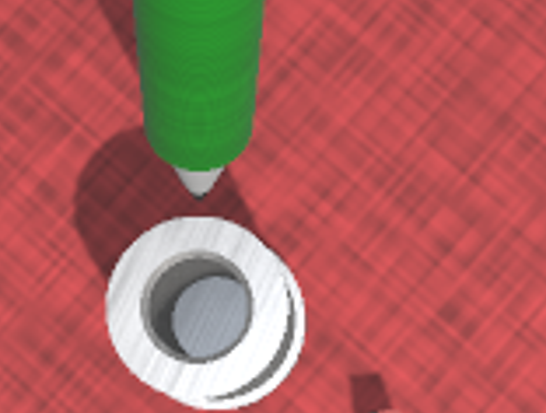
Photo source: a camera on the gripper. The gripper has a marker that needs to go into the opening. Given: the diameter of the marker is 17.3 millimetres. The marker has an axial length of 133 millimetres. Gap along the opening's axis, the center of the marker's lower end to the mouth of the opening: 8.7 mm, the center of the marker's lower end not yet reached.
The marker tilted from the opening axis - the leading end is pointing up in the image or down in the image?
Down

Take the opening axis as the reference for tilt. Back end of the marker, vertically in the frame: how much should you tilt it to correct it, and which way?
12.4°, down

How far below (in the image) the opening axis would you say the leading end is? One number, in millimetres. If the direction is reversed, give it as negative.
-19.2

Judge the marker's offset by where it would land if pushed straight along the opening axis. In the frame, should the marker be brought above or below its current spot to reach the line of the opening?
Below
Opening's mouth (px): (196,306)
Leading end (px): (198,197)
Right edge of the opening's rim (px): (246,306)
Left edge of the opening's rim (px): (147,306)
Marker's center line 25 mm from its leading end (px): (198,141)
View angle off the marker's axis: 21.4°
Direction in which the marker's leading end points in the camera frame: [-0.05, 0.31, 0.95]
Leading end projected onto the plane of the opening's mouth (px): (203,204)
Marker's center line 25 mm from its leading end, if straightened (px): (182,173)
